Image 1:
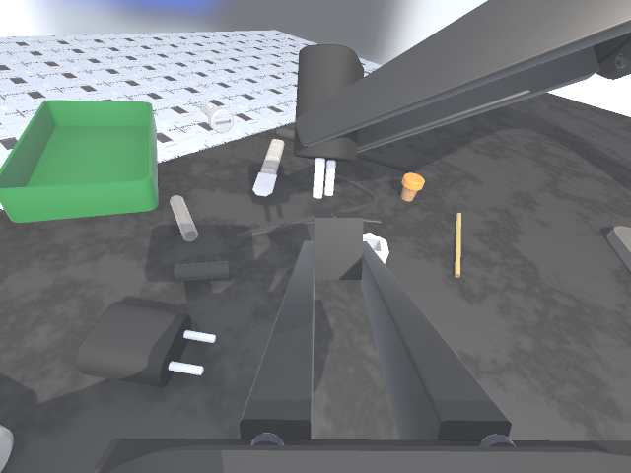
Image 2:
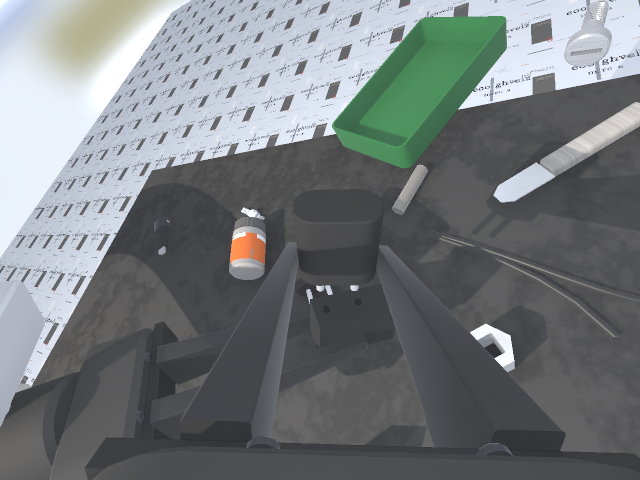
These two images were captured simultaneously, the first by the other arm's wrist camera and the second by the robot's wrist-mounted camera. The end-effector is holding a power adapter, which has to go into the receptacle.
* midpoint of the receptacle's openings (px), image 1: x=334, y=215
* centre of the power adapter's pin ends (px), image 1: x=323, y=196
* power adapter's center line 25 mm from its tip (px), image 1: x=327, y=142
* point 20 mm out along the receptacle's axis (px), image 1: x=334, y=173
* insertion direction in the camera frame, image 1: [0.00, 0.99, 0.14]
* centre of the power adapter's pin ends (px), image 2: x=337, y=288
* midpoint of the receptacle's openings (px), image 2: x=342, y=305
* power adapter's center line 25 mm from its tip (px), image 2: x=337, y=258
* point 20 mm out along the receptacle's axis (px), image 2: x=344, y=280
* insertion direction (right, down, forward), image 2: [-0.01, 0.77, 0.63]
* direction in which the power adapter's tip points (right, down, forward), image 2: [0.03, 0.72, 0.70]
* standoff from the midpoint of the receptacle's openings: 8.9 mm
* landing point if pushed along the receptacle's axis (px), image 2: x=336, y=299
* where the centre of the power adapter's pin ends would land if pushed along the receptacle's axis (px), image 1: x=323, y=215
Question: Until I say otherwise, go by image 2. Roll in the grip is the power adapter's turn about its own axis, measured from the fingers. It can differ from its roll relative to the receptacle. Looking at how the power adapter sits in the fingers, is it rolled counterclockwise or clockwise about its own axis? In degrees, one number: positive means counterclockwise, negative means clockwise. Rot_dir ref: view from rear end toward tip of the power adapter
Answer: 0
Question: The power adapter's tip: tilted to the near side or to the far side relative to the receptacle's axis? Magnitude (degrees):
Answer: 5° to the far side
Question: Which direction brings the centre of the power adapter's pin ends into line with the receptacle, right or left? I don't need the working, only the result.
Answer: right
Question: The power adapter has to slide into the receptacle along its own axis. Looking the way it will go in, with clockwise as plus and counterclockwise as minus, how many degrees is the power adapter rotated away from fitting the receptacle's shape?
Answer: +18°
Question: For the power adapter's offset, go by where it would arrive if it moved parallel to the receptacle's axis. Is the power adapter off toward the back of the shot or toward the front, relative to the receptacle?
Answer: Toward the back
